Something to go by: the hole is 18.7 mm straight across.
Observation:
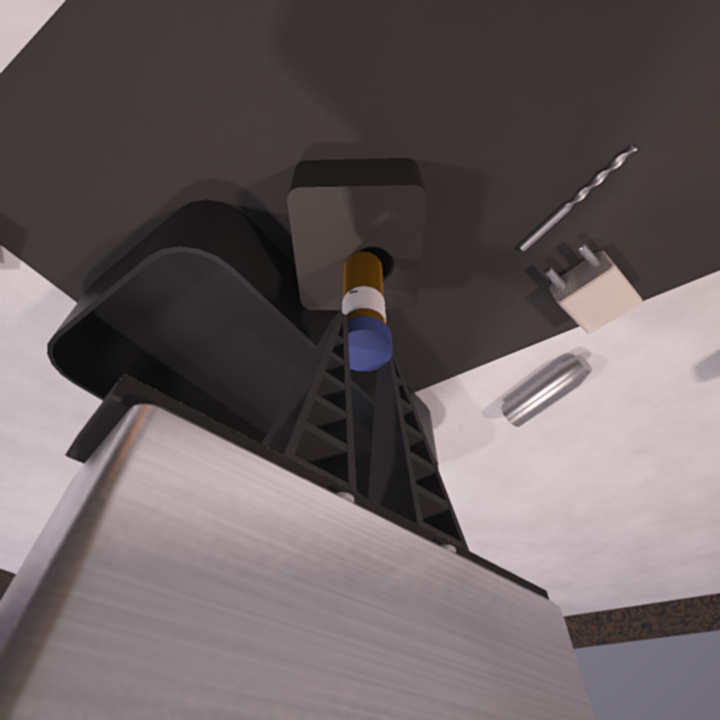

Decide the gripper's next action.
Shift the held vial 4.5 mm to the right and 0.6 mm toward the viewer. Then slide it straight in.
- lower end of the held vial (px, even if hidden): (362,267)
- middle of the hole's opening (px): (372,265)
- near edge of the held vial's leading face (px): (362,252)
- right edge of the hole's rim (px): (392,265)
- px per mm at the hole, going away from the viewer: 1.8
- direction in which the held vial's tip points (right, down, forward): [-0.01, -0.69, 0.72]

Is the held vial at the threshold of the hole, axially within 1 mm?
yes
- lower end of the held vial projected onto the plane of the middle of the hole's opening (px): (362,267)
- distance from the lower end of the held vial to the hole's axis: 4.5 mm
